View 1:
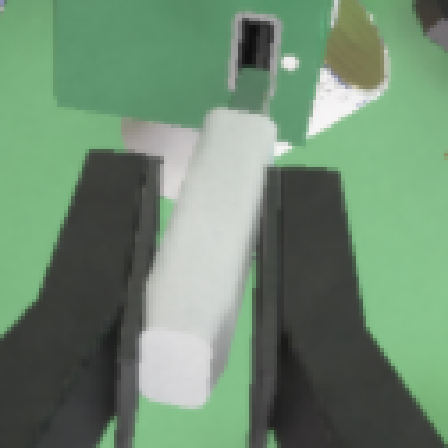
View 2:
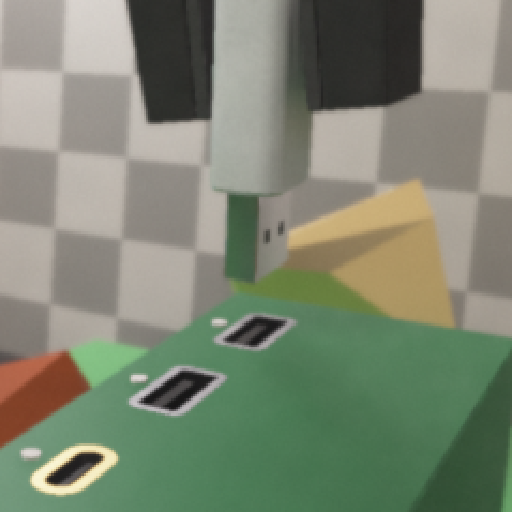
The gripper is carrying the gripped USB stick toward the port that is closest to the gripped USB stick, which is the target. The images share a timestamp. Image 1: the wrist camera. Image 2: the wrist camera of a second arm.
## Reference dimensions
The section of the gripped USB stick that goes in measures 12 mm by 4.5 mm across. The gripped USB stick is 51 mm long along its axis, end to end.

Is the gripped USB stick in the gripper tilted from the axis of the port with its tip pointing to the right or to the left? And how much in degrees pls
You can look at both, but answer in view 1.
1 deg right
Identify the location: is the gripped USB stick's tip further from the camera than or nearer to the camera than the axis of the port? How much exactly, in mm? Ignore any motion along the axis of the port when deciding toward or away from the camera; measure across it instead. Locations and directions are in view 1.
2.5 mm further
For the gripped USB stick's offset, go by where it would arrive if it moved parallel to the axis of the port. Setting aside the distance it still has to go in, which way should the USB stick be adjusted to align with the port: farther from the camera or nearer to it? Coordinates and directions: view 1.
Nearer
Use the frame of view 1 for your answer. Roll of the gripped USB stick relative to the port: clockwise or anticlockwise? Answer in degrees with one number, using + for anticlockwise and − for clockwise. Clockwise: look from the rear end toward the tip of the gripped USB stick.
0
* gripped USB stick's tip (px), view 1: (253, 103)
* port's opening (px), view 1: (254, 56)
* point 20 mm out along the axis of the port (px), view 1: (230, 138)
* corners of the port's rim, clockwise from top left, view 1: (241, 17), (275, 22), (267, 93), (234, 88)
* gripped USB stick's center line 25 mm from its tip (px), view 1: (219, 215)
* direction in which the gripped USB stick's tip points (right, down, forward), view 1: [0.18, -0.55, 0.82]
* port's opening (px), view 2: (255, 331)
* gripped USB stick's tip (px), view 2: (256, 270)
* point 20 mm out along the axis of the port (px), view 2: (262, 186)
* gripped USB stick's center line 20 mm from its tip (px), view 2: (262, 124)
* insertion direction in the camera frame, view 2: [0.02, 0.97, 0.25]
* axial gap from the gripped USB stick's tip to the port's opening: 7.7 mm
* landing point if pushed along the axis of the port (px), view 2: (254, 323)
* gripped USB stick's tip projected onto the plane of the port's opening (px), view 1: (261, 73)
